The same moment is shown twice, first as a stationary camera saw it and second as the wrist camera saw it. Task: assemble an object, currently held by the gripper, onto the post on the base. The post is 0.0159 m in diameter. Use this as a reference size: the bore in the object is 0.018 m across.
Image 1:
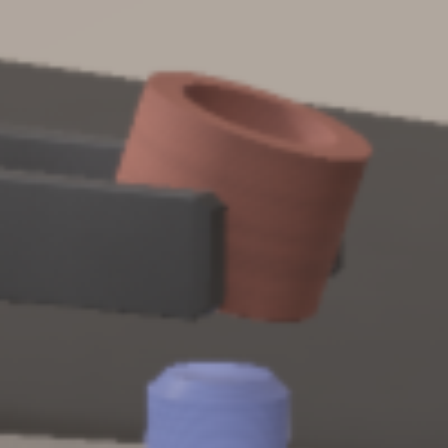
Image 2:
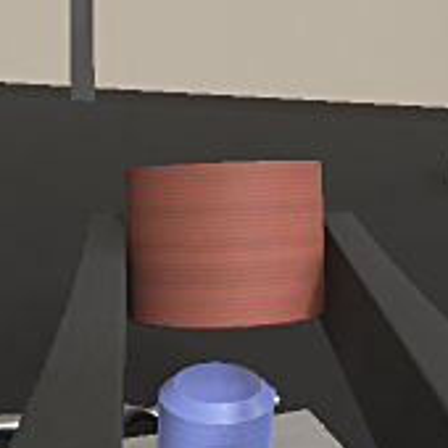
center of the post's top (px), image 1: (218, 372)
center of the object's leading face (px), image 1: (206, 276)
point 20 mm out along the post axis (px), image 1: (223, 195)
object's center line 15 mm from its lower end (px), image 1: (248, 151)
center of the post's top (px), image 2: (217, 382)
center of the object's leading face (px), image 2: (226, 315)
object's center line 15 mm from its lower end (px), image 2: (222, 200)
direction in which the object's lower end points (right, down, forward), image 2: [0.03, 0.99, -0.14]
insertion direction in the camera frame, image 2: [0.01, 0.99, 0.16]
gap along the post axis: 10.8 mm
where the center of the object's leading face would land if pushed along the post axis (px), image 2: (222, 387)
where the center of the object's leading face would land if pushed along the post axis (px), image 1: (204, 372)
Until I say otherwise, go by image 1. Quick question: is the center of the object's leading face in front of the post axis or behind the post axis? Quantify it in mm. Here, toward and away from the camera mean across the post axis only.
behind, 0.2 mm
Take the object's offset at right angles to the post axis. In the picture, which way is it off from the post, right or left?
left
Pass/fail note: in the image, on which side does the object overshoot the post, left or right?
Left
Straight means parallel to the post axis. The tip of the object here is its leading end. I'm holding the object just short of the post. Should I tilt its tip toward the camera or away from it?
Toward the camera.
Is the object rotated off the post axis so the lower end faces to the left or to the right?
left
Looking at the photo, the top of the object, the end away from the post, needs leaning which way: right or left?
left
